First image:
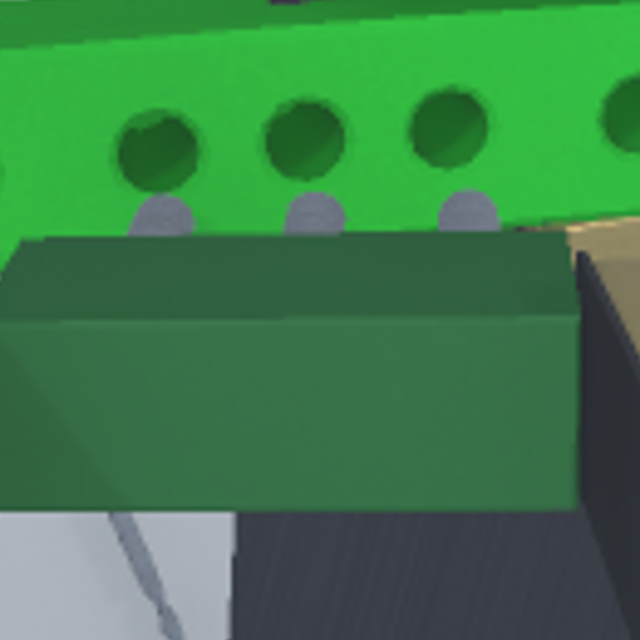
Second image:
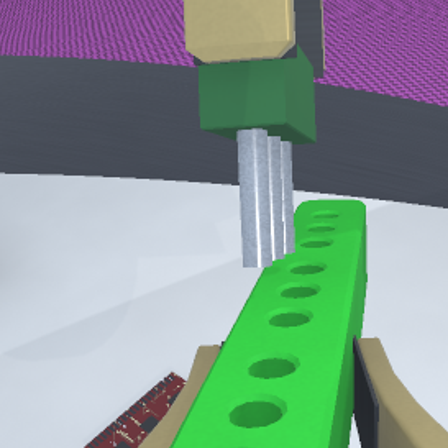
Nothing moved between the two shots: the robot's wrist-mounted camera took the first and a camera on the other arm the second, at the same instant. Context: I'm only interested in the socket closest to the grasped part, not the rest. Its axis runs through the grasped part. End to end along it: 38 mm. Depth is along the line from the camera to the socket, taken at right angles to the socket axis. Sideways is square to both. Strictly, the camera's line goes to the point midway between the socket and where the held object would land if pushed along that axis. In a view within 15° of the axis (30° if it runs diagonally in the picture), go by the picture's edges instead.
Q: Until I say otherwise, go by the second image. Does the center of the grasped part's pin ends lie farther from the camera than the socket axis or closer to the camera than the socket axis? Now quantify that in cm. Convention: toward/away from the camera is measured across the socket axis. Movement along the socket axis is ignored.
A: Farther, 0.12 cm

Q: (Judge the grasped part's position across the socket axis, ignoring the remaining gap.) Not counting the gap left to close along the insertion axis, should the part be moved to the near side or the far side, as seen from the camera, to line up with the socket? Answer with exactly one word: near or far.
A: near

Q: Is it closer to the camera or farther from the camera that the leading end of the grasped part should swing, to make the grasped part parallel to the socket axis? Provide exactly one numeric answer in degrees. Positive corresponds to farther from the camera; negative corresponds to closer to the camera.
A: 13

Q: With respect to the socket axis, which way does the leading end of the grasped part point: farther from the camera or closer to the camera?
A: Closer

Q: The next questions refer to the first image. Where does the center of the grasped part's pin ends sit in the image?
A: [315, 219]

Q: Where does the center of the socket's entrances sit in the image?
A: [306, 144]

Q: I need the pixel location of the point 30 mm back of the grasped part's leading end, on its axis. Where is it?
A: [285, 369]

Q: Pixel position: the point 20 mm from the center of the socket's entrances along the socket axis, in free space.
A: [352, 217]

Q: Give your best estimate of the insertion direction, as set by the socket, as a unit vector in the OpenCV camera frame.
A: [-0.13, -0.35, 0.93]

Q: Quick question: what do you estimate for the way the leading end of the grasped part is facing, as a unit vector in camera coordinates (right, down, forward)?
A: [0.09, -0.38, 0.92]

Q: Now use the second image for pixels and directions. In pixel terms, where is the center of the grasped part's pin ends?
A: [271, 258]

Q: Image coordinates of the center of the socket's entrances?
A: [298, 289]

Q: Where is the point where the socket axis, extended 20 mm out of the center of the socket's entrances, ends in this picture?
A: [292, 179]

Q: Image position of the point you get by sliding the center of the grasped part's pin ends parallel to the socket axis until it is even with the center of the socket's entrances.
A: [273, 288]

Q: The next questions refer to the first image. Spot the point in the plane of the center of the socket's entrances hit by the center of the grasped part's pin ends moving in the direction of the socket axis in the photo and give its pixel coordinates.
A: [304, 198]

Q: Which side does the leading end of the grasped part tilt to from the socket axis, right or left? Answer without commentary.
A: Right

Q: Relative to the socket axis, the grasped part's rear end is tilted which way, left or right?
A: Left

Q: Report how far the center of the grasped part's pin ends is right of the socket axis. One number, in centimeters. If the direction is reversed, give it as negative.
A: -0.24
